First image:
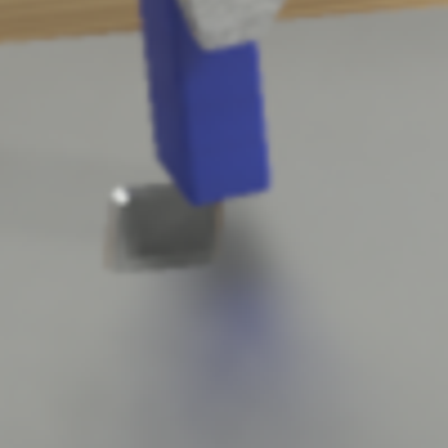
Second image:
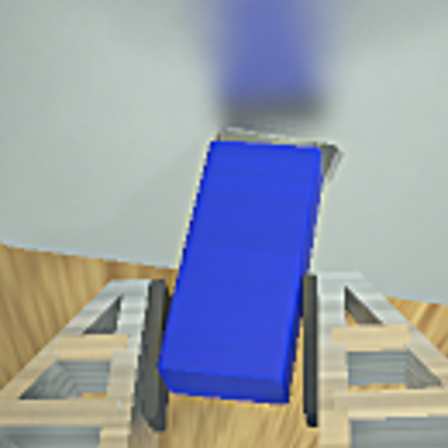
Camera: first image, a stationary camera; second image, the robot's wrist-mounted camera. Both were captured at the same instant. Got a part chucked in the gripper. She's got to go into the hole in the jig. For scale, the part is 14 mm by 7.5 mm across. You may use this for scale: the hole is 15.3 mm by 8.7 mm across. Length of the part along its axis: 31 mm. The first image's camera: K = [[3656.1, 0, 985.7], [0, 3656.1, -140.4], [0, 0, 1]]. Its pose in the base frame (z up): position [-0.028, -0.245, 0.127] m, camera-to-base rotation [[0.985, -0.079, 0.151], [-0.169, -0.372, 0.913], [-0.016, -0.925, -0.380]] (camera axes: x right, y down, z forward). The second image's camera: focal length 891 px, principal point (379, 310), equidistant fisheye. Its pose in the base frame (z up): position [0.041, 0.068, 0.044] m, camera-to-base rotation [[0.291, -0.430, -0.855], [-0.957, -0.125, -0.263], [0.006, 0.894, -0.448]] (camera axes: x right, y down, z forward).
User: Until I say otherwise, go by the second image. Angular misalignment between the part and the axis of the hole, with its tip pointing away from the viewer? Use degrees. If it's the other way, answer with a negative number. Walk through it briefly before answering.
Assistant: If it were straight, the part would be seen about 54° from end-on
It's seen about 53° from end-on
Its back end leans 54 - 53 = 1° toward the viewer, so its tip points away from the viewer
Answer: 1

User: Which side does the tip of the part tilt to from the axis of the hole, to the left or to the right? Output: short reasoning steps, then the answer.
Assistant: Tip at (267, 160)
30 mm back along its center line: (224, 379)
If it were straight, that would be at (252, 384)
The difference has a component of 28.2 px to the left
At about 9.13 px/mm, that's 28.2 / 9.13 = 3.1 mm
Its back end leans asin(3.1 / 30) = 6° that way, so its tip points to the right
Answer: right

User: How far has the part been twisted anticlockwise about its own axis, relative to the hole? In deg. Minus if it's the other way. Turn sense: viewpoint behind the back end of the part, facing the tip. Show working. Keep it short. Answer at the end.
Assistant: Across its tip, its midline runs from (213, 156) to (322, 164)
Matched to the hole, that would run from (213, 147) to (321, 173)
So it's rolled about 16° anticlockwise
Answer: 16

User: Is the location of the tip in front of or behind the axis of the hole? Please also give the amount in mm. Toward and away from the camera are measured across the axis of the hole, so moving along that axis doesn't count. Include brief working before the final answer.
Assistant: The second image: tip at (267, 160), hole at (275, 159)
The first image: tip at (213, 174), hole at (164, 225)
Let g be the gap along the axis, d the offset away from the second image's camera, and s the offset to the right in the second image
s ≈ -1.0 mm
In the second image it looks 0.2 mm out along the axis: 0.81 g + 0.59 d = 0.2
In the first image it looks 4.7 mm across the axis (right is positive): -1.0 d + 0.07 s = 4.7
Solving: g = 3.7 mm, d = -4.8 mm
Answer: 4.8 mm in front
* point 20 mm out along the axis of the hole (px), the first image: (141, 22)
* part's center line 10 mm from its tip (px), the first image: (202, 69)
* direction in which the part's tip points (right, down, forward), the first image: [0.03, 0.96, 0.28]
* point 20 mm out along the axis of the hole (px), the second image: (266, 293)
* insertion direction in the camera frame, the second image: [-0.01, -0.89, 0.45]
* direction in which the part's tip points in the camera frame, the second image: [0.09, -0.88, 0.47]
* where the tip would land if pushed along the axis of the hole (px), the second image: (269, 137)
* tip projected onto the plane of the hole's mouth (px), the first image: (217, 212)

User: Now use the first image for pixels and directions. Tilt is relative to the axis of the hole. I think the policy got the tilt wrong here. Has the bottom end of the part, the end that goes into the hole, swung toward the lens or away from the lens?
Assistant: toward

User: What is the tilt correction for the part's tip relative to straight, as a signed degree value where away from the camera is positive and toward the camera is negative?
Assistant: +6°
